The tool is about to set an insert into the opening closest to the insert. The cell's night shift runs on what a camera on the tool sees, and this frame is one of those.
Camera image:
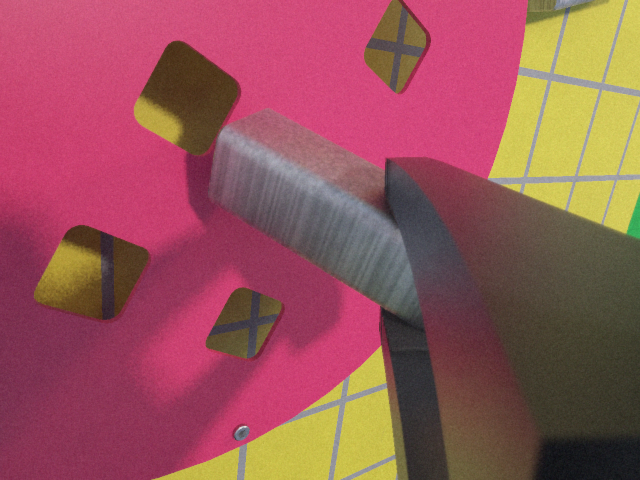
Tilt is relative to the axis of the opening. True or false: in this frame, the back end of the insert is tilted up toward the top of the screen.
False
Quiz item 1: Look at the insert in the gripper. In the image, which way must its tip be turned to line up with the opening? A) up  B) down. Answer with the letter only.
B
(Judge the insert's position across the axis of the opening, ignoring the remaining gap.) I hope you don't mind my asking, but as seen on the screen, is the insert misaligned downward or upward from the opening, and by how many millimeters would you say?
Downward, 8 mm
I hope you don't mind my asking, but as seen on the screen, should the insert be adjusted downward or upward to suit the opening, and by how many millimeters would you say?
Upward, 8 mm
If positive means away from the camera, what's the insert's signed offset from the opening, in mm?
+12 mm
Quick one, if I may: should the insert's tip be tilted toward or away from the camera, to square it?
Away
